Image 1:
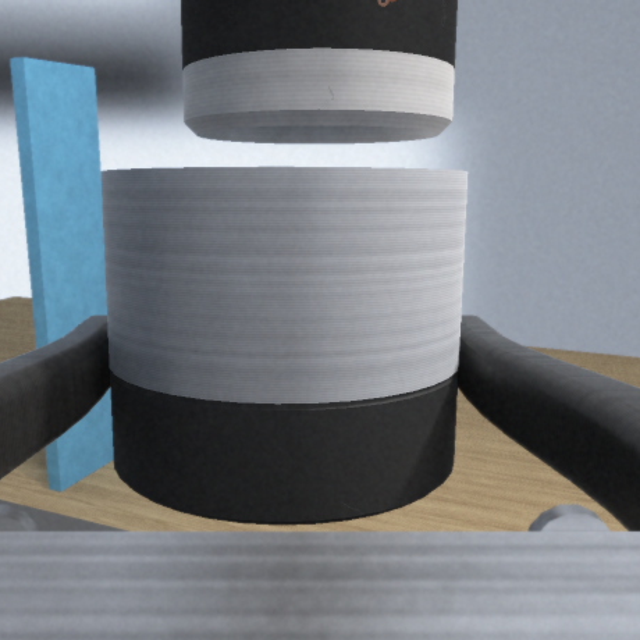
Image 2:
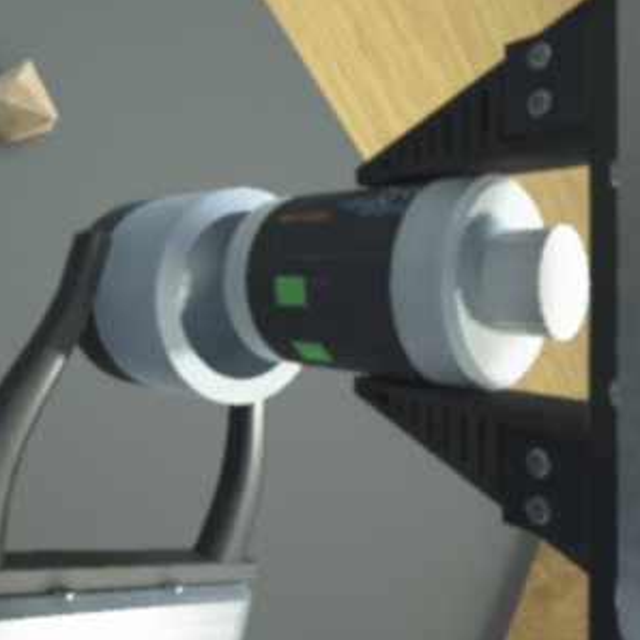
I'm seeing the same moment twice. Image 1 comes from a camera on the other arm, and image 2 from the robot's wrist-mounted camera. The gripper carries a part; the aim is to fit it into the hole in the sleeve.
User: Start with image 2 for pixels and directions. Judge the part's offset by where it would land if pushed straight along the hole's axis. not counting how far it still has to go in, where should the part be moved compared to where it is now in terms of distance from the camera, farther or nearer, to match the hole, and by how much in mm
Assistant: nearer, 7.0 mm
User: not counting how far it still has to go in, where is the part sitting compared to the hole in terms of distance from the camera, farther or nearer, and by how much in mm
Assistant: farther, 7.0 mm
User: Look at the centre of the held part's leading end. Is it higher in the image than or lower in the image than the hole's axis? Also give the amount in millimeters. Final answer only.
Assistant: 4.5 mm higher
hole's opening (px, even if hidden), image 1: [284, 172]
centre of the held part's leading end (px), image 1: [316, 136]
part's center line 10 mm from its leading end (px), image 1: [317, 75]
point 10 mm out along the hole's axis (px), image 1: [284, 109]
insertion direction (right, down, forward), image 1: [0.00, 0.98, 0.19]
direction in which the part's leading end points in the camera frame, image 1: [0.00, 0.98, 0.19]
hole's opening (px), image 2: [249, 295]
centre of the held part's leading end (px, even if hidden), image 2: [283, 279]
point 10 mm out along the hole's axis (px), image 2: [274, 296]
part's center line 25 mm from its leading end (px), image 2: [352, 280]
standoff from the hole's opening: 6.3 mm
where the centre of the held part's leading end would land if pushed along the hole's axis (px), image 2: [268, 279]
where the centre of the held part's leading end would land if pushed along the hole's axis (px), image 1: [316, 173]
